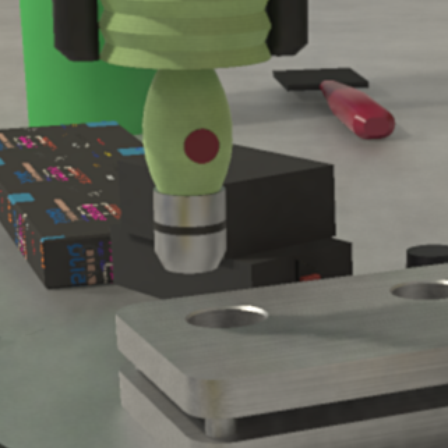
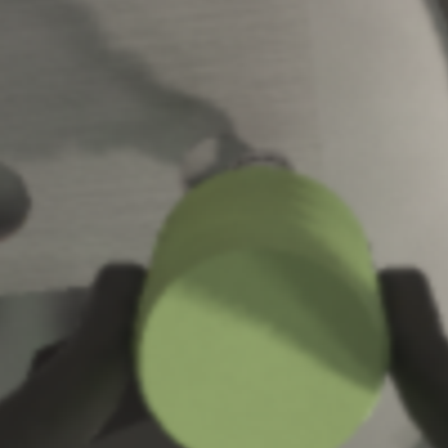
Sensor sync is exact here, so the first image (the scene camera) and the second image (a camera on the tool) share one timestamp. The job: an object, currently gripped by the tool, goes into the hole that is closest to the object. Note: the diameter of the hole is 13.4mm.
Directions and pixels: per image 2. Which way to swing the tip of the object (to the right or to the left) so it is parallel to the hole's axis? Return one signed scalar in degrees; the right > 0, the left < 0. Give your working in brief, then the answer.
Tip at (262, 179)
50 mm back along its center line: (260, 324)
If it were straight, that would be at (271, 331)
The difference has a component of 10.7 px to the left
At about 8.88 px/mm, that's 10.7 / 8.88 = 1.2 mm
Its back end leans asin(1.2 / 50) = 1° that way, so its tip points to the right
Final answer: -1
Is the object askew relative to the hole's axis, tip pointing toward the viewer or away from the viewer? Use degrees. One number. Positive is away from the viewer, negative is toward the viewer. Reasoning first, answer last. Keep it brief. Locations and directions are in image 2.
Tip at (262, 179)
50 mm back along its center line: (260, 324)
If it were straight, that would be at (271, 331)
The difference has a component of 7.1 px toward the viewer
At about 8.23 px/mm, that's 7.1 / 8.23 = 0.9 mm
Its back end leans asin(0.9 / 50) = 1° that way, so its tip points away from the viewer
Final answer: 1
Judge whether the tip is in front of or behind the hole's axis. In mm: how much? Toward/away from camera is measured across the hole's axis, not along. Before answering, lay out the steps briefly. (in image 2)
Image 2: tip at (262, 179), hole at (221, 177)
Image 1: tip at (191, 266), hole at (226, 316)
Let g be the gap along the axis, d the offset away from image 2's camera, and s the offset to the right in image 2
s ≈ 6.3 mm
In image 2 it looks 0.2 mm out along the axis: 0.34 g + 0.94 d - 0.04 s = 0.2
In image 1 it looks 8.8 mm out along the axis: 0.96 g + 0.26 d - 0.06 s = 8.8
Solving: g = 10.5 mm, d = -3.3 mm
Final answer: in front, 3.3 mm
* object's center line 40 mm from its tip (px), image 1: (185, 28)
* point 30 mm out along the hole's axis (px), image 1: (218, 146)
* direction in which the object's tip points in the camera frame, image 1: [-0.02, 0.96, 0.27]
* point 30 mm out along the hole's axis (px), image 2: (219, 251)
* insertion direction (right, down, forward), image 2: [0.01, -0.20, 0.98]
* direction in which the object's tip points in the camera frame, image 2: [0.03, -0.18, 0.98]
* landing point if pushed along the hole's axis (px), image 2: (260, 157)
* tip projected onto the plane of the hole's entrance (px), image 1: (194, 325)
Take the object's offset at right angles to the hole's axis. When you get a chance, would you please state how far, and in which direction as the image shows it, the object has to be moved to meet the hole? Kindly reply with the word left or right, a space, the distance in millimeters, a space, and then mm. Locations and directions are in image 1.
right 5.5 mm
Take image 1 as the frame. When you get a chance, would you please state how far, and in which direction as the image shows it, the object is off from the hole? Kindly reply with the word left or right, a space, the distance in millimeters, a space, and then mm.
left 5.5 mm
